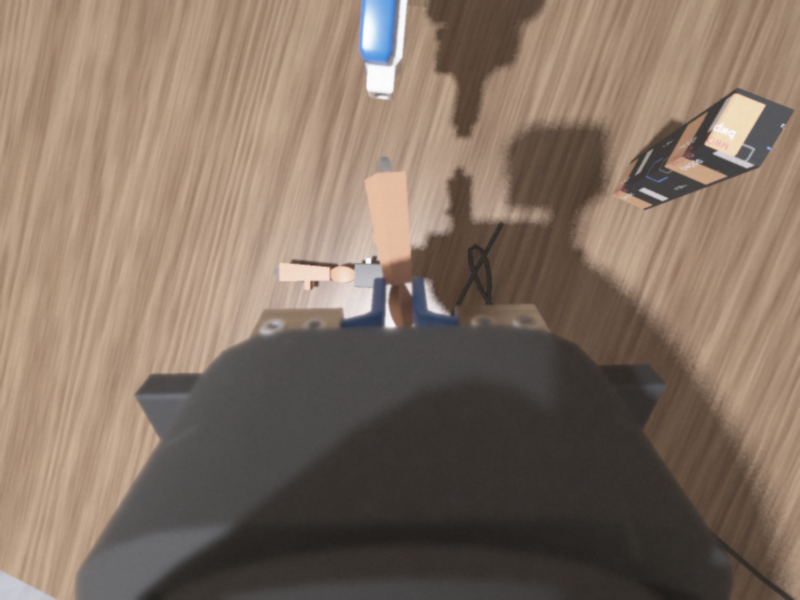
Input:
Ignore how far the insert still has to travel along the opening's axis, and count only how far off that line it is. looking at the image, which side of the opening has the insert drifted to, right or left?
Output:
right
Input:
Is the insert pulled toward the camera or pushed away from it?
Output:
pushed
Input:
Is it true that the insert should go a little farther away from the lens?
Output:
No
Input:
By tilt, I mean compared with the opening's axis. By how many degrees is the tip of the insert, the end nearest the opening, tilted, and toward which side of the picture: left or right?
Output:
12° to the left
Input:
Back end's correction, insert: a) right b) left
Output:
b
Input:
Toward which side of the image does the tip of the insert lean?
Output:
Left
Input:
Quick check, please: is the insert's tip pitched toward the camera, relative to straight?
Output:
No
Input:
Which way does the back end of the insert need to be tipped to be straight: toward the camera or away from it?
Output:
The back end needs to be tipped away from the camera.
